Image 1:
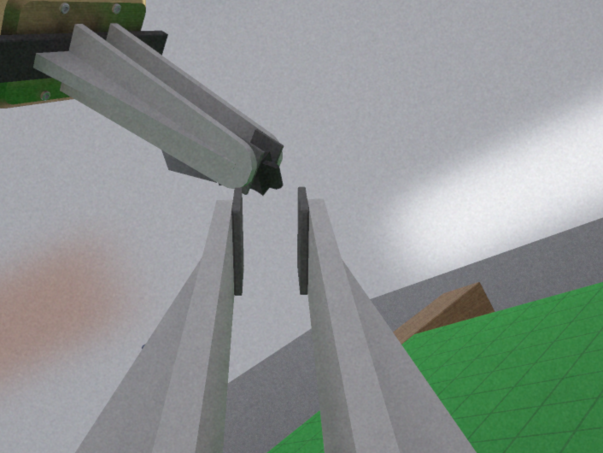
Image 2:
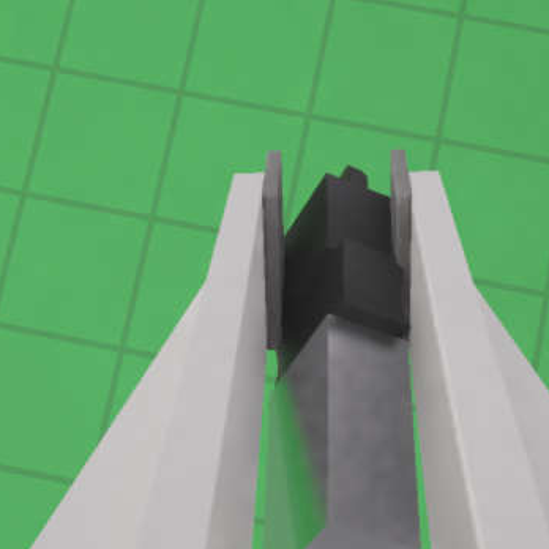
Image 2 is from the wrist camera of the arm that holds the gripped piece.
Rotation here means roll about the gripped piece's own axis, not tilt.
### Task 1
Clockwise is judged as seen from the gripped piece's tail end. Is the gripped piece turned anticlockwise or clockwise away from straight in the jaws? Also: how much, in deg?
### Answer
Clockwise, 27.2°
